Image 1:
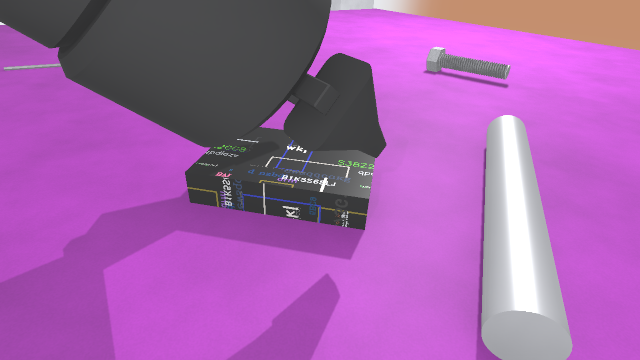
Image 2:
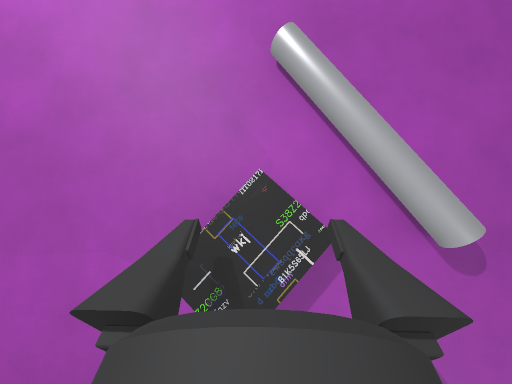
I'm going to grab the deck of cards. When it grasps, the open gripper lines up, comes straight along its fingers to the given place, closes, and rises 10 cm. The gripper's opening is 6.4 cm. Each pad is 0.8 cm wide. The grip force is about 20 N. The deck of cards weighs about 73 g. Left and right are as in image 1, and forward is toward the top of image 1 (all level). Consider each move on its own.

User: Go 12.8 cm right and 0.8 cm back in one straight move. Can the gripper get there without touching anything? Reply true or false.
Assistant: true

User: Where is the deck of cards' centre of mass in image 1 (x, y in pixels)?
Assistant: (291, 169)

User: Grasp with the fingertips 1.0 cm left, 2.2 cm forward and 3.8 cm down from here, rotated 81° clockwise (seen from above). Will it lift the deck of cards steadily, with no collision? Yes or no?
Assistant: No

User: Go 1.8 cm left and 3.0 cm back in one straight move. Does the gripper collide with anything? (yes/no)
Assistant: no

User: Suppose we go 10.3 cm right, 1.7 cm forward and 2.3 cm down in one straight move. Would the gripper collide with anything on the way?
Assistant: Yes

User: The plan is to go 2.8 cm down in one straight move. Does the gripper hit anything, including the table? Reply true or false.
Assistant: true

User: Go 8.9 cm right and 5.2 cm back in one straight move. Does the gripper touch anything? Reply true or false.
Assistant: false
